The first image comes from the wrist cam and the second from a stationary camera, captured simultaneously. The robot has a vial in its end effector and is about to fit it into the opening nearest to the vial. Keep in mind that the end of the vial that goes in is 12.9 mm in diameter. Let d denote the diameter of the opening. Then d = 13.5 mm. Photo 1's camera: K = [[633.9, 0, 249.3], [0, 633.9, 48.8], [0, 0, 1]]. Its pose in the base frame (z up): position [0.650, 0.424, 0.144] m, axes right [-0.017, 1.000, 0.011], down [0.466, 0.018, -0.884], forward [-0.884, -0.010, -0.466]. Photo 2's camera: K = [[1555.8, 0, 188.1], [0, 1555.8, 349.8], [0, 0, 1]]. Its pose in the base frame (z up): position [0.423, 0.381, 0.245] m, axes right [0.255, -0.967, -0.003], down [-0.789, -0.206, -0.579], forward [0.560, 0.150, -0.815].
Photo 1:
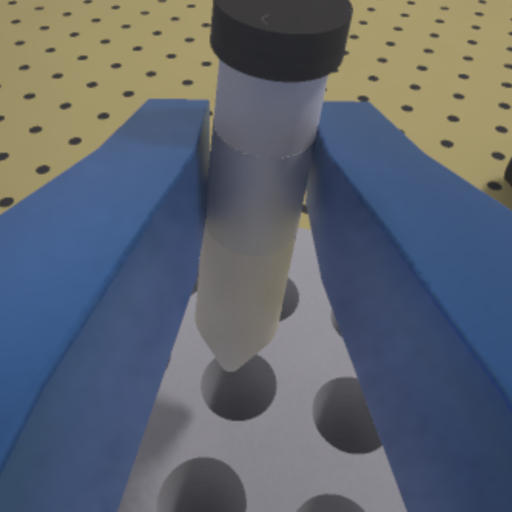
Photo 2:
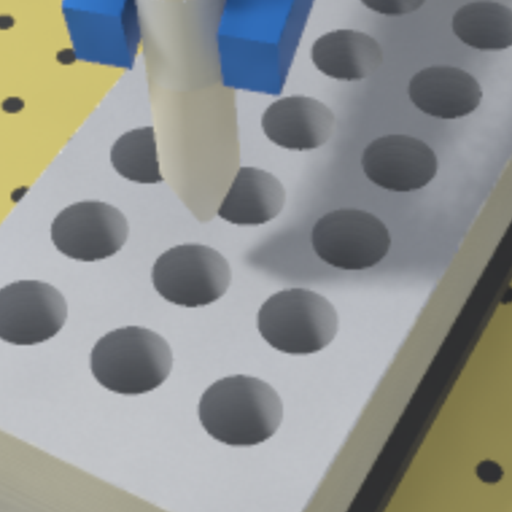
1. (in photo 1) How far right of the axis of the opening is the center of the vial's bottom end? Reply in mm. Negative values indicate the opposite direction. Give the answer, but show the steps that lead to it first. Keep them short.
Tip at (230, 362), opening at (238, 383)
Gap along the axis ≈ 11.2 mm
Pushed straight in, it lands at (230, 405)
Its miss has a component of 8.3 px left
Scale that way ≈ 5.77 px/mm
Offset = 8.3 / 5.77 = 1.4 mm
Answer: -1.4

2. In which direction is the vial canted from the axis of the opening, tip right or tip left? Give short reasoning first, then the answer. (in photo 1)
Tip at (230, 362)
50 mm back along its center line: (266, 114)
If it were straight, that would be at (229, 101)
The difference has a component of 37.3 px right
At about 8.05 px/mm, that's 37.3 / 8.05 = 4.6 mm
Its tail end leans asin(4.6 / 50) = 5° that way, so its tip points left
Answer: Left

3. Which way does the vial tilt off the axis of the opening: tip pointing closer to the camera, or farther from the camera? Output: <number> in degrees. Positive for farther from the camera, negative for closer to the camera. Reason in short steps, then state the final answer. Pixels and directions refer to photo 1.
If it were straight, the vial would be seen about 36° from end-on
It's seen about 34° from end-on
Its tail end leans 36 - 34 = 2° closer to the camera, so its tip points farther from the camera
Answer: +2

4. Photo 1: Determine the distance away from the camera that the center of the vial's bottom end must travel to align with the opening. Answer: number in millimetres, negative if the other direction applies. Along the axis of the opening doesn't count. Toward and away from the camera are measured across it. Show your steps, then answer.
Photo 1: tip at (230, 362), opening at (238, 383)
Photo 2: tip at (205, 215), opening at (191, 274)
Let g be the gap along the axis, d the offset away from photo 1's camera, and s the offset to the right in photo 1
s ≈ -1.4 mm
In photo 1 it looks 3.1 mm out along the axis: 0.56 g + 0.83 d + 0.01 s = 3.1
In photo 2 it looks 9.7 mm out along the axis: 0.62 g - 0.77 d + 0.17 s = 9.7
Solving: g = 11.3 mm, d = -3.8 mm
Answer: +3.8
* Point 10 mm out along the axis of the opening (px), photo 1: (238, 345)
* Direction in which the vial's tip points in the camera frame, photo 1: [-0.10, 0.86, 0.50]
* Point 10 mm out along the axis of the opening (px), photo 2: (191, 236)
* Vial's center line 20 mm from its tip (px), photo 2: (195, 124)
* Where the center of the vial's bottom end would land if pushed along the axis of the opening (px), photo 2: (204, 258)

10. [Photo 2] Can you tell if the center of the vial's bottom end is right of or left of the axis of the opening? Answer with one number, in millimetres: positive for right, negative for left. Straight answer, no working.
+2.2

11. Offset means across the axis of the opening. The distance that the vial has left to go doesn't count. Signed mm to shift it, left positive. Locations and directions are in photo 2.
2.2 mm

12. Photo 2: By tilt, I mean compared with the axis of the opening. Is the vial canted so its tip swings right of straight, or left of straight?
Right

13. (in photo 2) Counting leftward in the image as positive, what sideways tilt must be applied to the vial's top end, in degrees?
-5°
